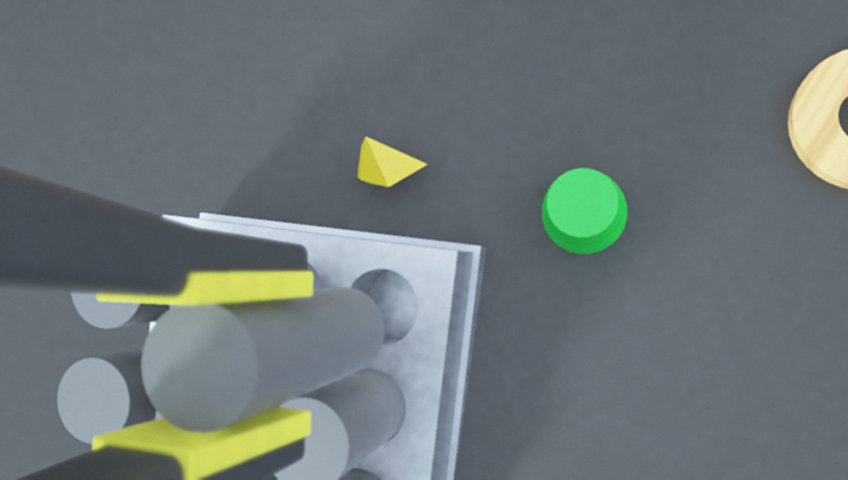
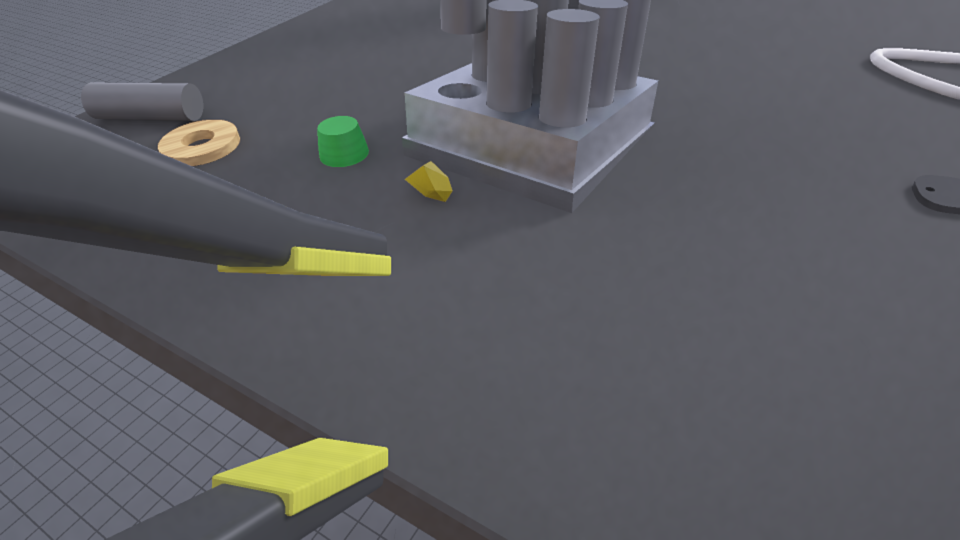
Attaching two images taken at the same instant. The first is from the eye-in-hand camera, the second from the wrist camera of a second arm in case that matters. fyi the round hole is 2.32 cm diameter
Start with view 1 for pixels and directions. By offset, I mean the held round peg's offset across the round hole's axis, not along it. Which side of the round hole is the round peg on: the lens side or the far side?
the far side
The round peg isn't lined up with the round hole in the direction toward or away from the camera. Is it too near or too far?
Too far
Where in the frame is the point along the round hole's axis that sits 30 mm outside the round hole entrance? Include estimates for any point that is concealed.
(344, 314)
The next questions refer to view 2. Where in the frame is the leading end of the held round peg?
(463, 28)
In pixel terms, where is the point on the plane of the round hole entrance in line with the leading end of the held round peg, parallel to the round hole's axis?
(463, 88)
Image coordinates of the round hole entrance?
(459, 90)
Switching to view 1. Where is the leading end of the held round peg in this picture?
(343, 329)
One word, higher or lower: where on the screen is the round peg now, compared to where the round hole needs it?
lower
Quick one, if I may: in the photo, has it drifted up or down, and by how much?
Down, 4.0 mm
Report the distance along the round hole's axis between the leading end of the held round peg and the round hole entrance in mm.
30.4 mm
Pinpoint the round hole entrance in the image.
(381, 306)
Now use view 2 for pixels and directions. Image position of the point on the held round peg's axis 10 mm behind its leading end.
(463, 6)
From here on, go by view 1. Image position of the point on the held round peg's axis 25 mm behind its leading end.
(303, 340)
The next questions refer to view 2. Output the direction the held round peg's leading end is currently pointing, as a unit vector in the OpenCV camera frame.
[-0.01, 0.80, 0.60]
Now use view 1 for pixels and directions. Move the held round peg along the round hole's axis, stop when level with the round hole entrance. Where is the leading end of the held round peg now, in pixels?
(380, 320)
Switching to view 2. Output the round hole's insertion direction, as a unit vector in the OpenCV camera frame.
[-0.01, 0.80, 0.60]
